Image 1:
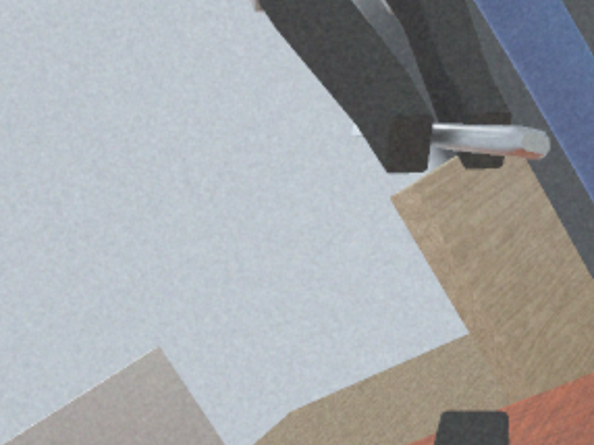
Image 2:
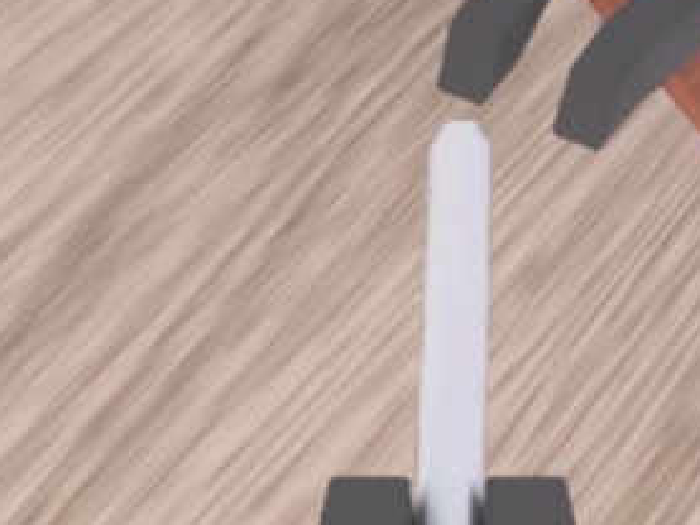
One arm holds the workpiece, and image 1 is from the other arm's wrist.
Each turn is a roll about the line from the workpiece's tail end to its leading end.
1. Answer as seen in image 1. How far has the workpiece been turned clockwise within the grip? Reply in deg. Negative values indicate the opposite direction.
+13

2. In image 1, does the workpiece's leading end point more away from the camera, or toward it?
toward

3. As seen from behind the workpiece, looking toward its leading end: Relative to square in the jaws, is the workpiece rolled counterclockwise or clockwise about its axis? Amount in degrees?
13° counterclockwise
